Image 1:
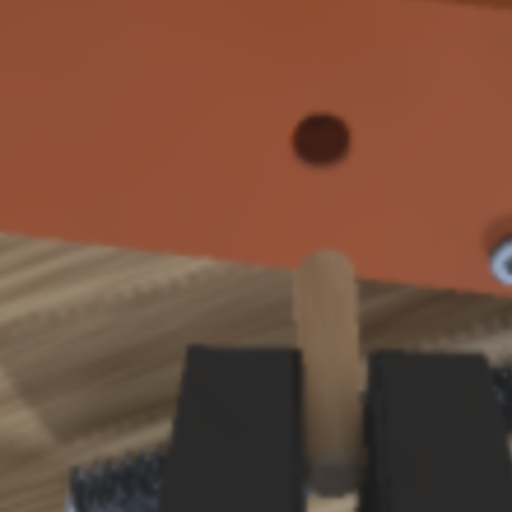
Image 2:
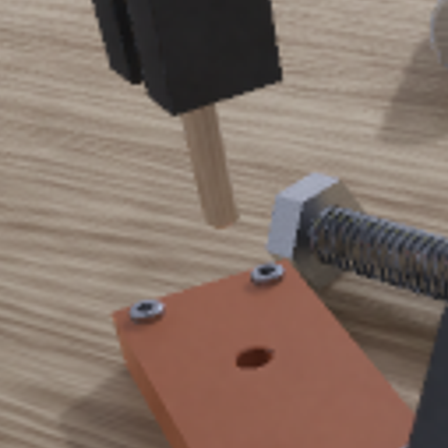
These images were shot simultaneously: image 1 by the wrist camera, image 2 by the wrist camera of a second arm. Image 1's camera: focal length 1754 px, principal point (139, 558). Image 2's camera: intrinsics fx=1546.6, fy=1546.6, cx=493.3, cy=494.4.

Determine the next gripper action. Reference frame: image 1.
It's lined up and straight, so slide it straight in.

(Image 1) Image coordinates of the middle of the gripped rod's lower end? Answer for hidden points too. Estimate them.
(325, 269)

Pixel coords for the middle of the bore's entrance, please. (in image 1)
(320, 141)

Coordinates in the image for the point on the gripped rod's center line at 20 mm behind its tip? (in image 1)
(329, 392)

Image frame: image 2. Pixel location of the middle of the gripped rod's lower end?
(223, 223)

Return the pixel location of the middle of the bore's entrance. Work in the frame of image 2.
(253, 357)

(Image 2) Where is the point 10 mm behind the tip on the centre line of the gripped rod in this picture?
(210, 166)

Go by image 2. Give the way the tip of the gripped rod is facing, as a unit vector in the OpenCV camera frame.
[0.09, 0.79, 0.60]

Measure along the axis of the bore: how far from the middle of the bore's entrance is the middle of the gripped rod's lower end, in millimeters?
25 mm

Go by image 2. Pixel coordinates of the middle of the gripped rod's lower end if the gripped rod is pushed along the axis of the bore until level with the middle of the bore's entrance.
(253, 357)

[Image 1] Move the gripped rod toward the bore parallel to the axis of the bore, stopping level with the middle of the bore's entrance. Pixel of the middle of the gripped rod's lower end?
(320, 141)

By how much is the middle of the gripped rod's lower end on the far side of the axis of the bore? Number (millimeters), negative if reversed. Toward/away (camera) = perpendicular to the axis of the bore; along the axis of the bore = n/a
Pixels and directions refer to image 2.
0

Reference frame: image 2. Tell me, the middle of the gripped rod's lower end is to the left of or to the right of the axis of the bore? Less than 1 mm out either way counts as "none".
none
